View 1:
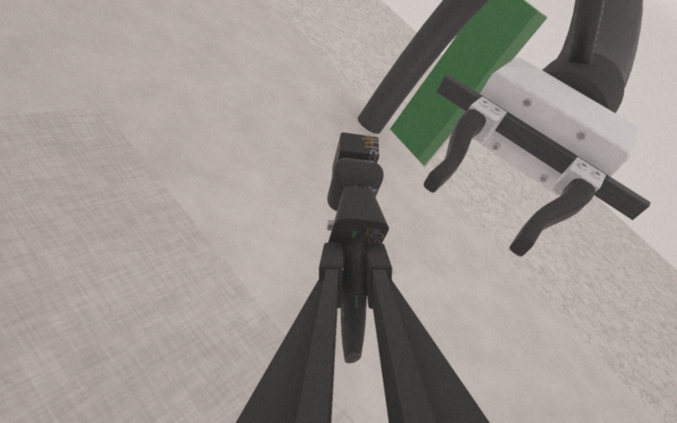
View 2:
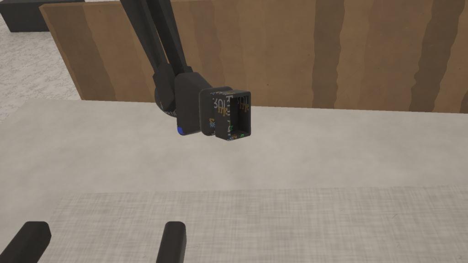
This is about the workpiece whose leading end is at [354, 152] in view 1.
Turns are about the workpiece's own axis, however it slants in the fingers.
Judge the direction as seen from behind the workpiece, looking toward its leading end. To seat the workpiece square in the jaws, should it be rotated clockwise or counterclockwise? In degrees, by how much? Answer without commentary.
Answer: 10.3 deg counterclockwise
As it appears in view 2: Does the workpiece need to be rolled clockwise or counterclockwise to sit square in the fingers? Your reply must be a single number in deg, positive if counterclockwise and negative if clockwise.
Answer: -10.3
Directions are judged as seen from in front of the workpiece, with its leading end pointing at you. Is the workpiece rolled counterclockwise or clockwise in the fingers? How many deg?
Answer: 10.3 deg counterclockwise
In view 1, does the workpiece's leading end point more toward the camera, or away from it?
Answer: Away
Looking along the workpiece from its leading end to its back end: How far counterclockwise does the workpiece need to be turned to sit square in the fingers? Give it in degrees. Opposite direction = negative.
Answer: -10.3
